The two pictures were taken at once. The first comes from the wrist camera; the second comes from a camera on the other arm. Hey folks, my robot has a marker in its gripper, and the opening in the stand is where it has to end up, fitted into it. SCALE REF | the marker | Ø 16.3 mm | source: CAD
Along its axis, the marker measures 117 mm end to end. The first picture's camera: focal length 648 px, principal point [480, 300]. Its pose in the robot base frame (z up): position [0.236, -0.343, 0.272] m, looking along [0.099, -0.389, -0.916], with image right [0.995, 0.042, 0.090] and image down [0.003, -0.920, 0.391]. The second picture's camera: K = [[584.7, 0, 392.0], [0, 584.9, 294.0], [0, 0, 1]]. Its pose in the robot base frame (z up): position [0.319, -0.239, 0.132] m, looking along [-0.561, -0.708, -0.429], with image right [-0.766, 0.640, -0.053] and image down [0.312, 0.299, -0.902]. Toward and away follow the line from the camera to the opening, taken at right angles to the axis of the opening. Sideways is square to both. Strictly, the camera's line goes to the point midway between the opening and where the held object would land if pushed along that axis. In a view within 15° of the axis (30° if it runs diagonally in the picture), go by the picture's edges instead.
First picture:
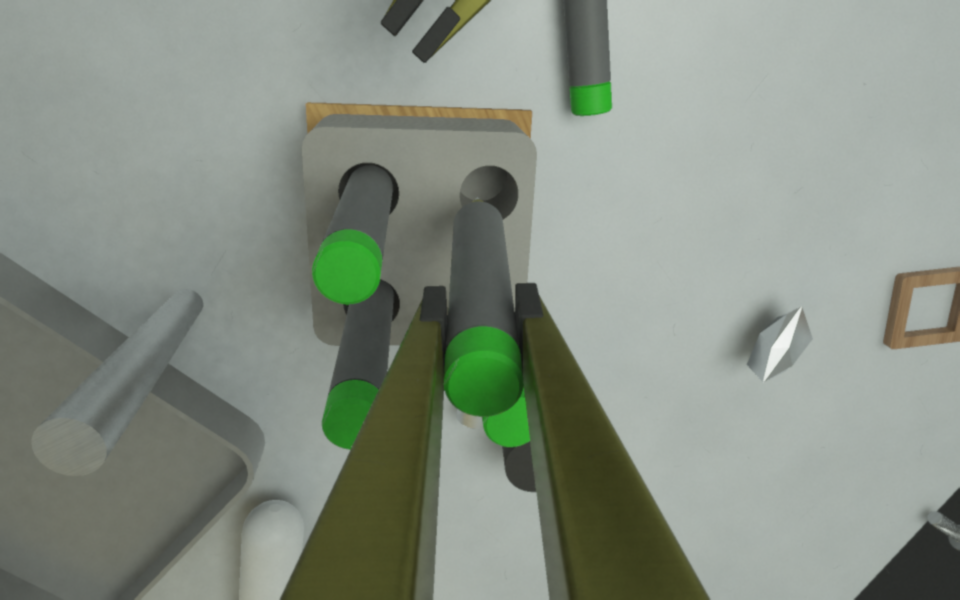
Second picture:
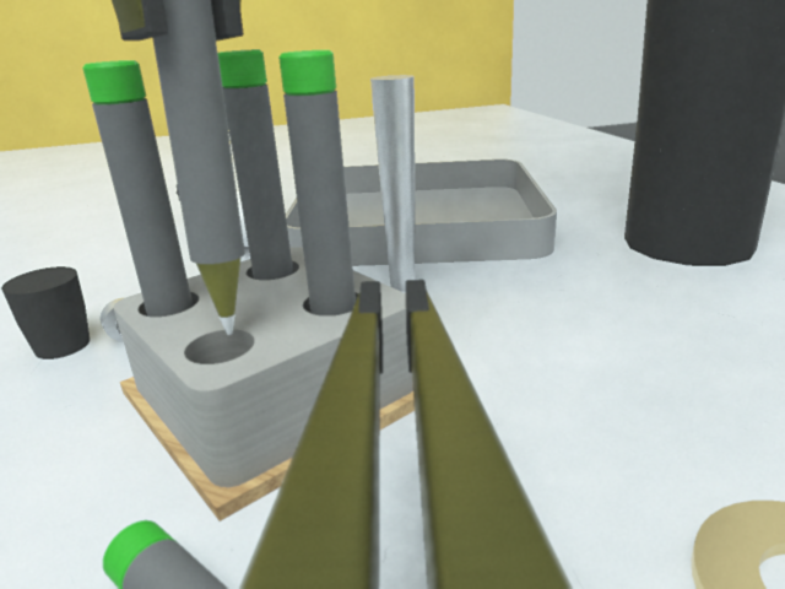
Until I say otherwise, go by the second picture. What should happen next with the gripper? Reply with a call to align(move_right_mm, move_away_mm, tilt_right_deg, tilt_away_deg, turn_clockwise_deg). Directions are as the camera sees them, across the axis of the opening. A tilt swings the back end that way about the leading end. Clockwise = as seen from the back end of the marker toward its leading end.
align(-3.7, -2.8, -2, -6, 0)
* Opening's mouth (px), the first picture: [489, 195]
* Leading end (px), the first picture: [477, 199]
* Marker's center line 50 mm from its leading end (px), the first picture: [479, 255]
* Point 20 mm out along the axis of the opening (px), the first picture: [495, 209]
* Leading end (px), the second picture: [229, 333]
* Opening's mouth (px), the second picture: [219, 346]
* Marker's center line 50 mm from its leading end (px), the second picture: [205, 175]
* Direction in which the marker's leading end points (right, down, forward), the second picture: [0.05, 0.94, 0.33]
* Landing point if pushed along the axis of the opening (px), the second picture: [230, 339]
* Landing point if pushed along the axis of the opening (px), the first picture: [476, 198]
